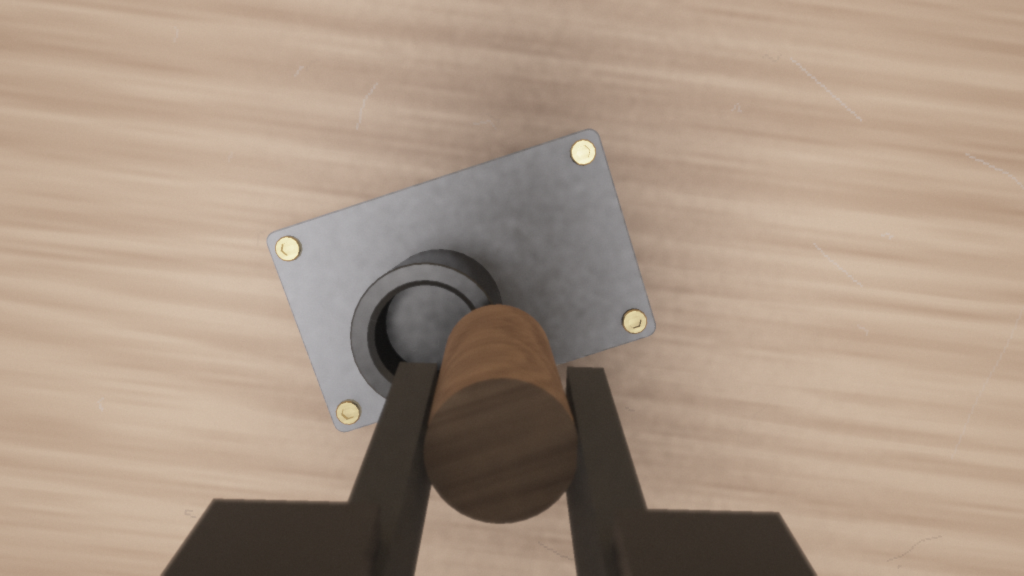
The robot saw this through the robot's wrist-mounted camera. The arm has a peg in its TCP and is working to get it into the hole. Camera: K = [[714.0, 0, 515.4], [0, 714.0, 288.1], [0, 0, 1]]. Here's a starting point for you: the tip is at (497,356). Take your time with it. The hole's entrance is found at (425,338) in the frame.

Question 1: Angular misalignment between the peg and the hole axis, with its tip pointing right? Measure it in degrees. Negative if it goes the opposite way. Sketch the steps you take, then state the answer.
Tip at (497,356)
30 mm back along its center line: (500,411)
If it were straight, that would be at (495,401)
The difference has a component of 4.7 px right
At about 6.58 px/mm, that's 4.7 / 6.58 = 0.7 mm
Its back end leans asin(0.7 / 30) = 1° that way, so its tip points left
=> -1

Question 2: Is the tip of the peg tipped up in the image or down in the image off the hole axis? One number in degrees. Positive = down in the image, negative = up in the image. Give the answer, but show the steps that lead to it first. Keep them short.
Tip at (497,356)
30 mm back along its center line: (500,411)
If it were straight, that would be at (495,401)
The difference has a component of 9.9 px down in the image
At about 6.37 px/mm, that's 9.9 / 6.37 = 1.6 mm
Its back end leans asin(1.6 / 30) = 3° that way, so its tip points up in the image
=> -3

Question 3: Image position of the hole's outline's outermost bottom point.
(426,389)

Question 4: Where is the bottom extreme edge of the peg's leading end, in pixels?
(498,406)

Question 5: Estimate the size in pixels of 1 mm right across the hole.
4.6

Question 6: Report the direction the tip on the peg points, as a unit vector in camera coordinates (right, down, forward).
[-0.04, -0.19, 0.98]

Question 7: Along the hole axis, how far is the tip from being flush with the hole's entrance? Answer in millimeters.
Can't tell exactly when looking along the axis: roughly 5 to 21 mm. A look from the side would settle it.

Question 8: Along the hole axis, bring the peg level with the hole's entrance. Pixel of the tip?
(498,338)

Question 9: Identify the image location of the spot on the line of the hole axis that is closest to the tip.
(416,356)
